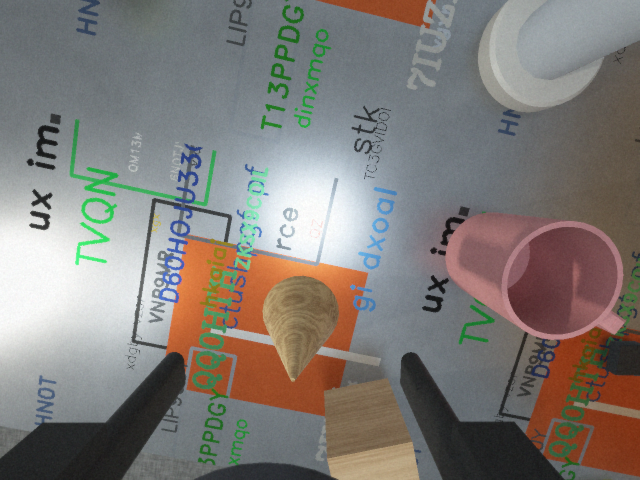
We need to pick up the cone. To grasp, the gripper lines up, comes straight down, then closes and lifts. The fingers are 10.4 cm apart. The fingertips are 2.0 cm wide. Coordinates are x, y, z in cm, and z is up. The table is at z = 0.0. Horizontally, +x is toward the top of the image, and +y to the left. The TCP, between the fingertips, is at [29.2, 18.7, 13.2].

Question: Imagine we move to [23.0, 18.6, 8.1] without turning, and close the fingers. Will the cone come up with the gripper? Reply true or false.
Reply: false

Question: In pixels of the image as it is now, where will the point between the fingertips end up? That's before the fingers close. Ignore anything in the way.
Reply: [300, 414]
